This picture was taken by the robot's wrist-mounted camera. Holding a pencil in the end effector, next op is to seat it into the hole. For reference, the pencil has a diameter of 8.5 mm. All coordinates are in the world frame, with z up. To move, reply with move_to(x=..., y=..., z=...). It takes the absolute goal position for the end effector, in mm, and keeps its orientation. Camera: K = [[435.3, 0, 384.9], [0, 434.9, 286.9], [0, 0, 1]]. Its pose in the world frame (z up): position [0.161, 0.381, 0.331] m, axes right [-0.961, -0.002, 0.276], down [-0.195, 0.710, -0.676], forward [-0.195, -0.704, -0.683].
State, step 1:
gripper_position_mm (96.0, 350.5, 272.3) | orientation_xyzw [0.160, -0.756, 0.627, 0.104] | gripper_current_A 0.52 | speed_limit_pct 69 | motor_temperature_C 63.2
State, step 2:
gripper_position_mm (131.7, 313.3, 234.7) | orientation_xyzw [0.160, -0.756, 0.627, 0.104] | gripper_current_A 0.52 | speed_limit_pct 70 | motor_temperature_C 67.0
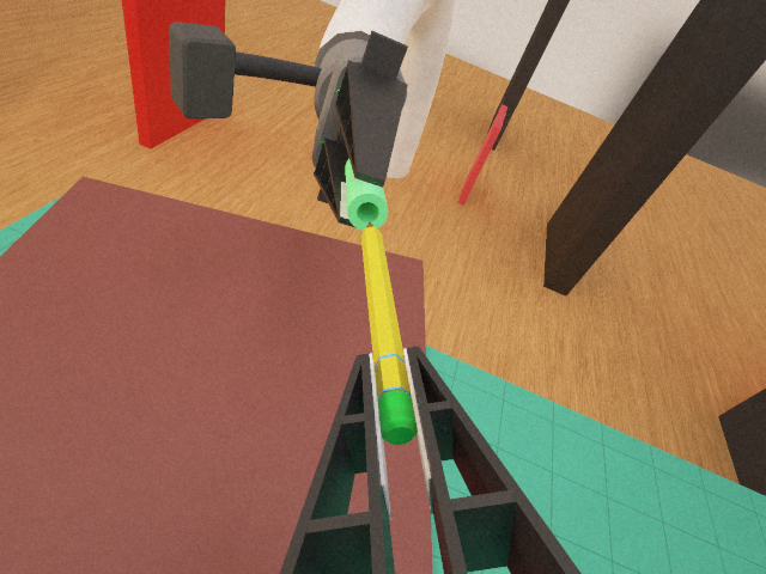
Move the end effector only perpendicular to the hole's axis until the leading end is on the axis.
move_to(x=131.6, y=313.4, z=234.4)
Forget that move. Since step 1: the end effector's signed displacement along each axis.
(35.7, -37.2, -37.6)
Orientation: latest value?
[0.160, -0.756, 0.627, 0.104]
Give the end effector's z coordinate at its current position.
234.7 mm
